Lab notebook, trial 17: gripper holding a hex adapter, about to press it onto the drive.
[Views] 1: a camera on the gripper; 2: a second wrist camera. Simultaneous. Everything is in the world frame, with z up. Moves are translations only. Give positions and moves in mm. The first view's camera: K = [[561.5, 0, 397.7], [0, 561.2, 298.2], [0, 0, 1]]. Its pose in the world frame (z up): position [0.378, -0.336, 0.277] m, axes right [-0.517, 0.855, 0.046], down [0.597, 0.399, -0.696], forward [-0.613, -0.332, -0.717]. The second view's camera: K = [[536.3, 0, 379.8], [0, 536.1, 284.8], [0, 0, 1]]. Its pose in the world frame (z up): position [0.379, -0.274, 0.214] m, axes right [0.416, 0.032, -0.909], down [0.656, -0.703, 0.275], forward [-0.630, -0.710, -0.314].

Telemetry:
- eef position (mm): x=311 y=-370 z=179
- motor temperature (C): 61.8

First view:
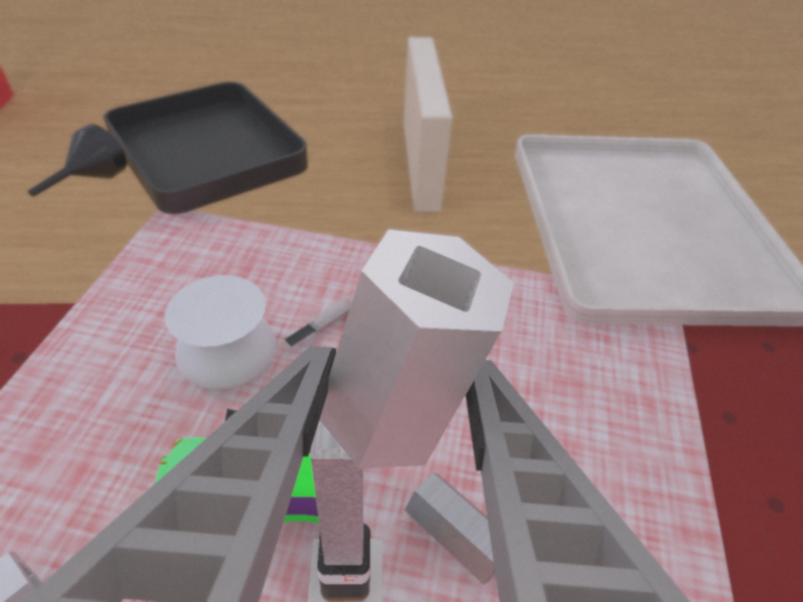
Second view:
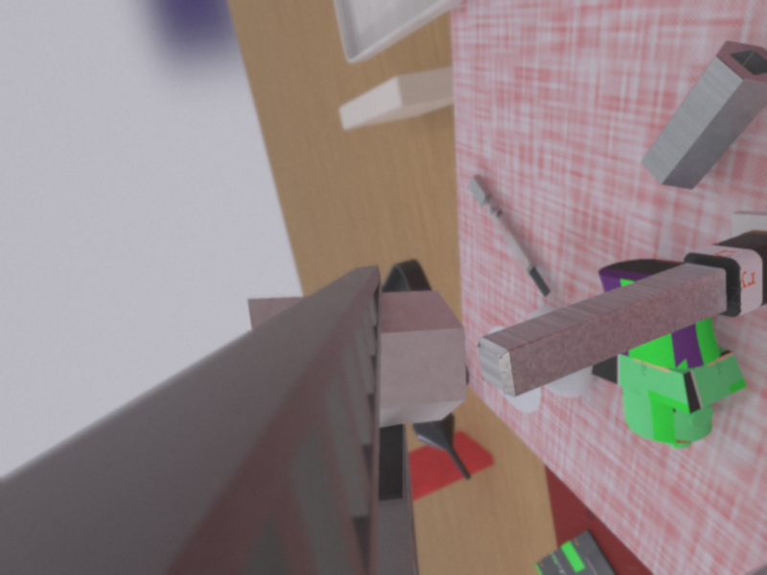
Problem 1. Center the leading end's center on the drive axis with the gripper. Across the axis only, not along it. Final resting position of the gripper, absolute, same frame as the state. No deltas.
x=312 y=-381 z=179
